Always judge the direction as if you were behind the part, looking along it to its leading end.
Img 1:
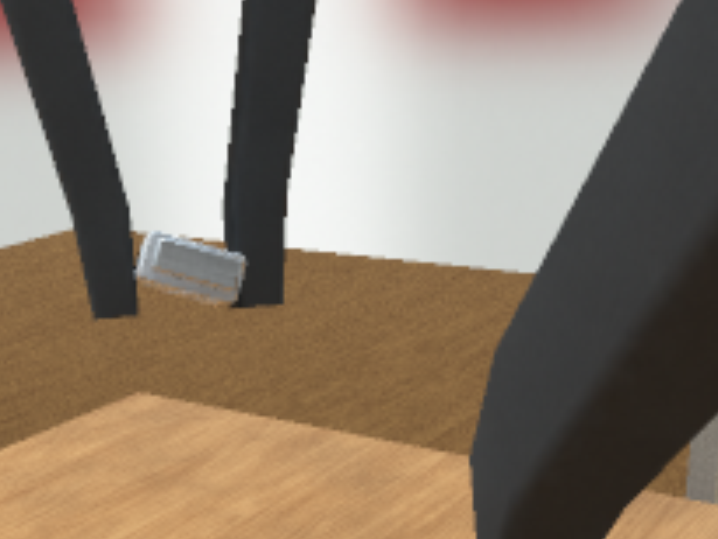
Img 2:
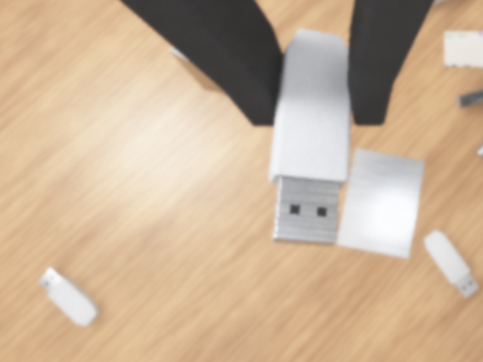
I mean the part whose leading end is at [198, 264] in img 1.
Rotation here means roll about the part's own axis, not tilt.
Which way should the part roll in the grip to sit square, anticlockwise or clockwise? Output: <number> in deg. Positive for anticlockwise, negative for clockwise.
-20
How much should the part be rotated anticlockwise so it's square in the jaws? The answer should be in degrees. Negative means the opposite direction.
-20
